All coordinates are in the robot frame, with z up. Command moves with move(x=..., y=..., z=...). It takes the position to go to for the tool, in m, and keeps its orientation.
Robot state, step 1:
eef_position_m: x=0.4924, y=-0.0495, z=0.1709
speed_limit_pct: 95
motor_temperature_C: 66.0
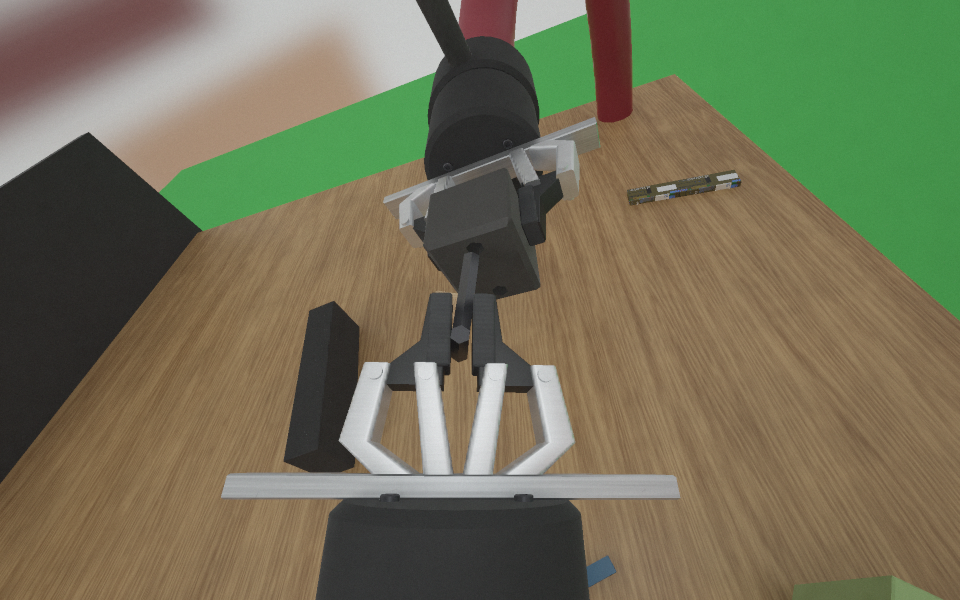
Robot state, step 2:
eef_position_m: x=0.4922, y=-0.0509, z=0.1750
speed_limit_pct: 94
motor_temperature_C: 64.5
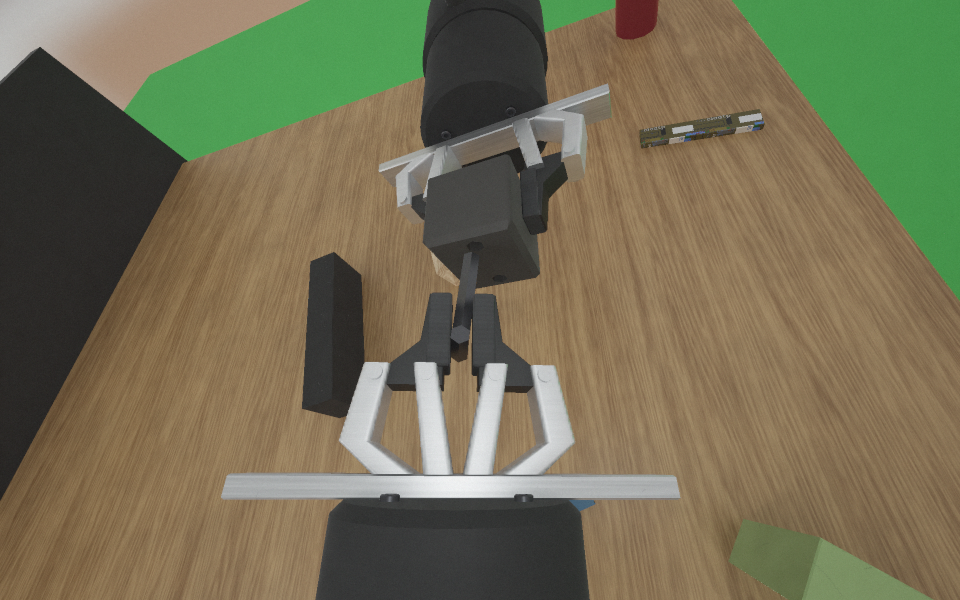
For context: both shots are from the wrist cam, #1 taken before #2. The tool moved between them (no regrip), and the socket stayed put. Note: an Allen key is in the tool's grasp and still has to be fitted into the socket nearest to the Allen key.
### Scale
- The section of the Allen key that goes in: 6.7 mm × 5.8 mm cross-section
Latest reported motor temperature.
64.5 C

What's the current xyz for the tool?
x=0.4922, y=-0.0509, z=0.1750

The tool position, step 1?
x=0.4924, y=-0.0495, z=0.1709
